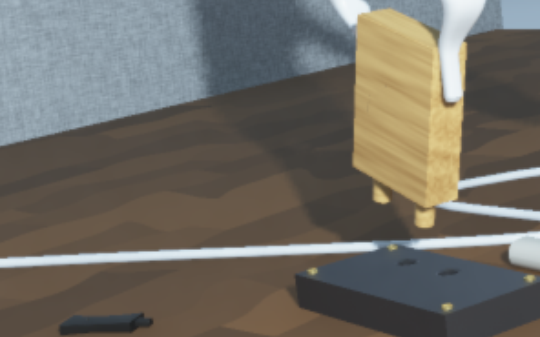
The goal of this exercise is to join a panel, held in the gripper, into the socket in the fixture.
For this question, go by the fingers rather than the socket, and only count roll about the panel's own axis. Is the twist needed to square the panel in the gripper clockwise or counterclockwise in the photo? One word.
clockwise
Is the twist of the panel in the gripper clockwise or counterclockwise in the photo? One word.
counterclockwise
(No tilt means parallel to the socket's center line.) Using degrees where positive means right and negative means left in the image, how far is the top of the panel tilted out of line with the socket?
8°
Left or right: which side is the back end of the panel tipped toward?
Right
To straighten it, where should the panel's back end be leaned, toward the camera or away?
It should be leaned away from the camera.
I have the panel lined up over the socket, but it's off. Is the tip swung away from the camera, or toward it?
Away from the camera.
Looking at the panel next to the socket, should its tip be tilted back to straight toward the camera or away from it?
Its tip should be tilted back toward the camera.
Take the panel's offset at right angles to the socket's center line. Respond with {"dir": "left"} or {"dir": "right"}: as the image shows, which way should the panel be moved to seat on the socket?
{"dir": "right"}
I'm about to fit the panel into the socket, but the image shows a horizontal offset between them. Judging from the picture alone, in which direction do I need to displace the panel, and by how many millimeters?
Right, 7 mm.
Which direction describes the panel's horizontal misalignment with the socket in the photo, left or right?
Left
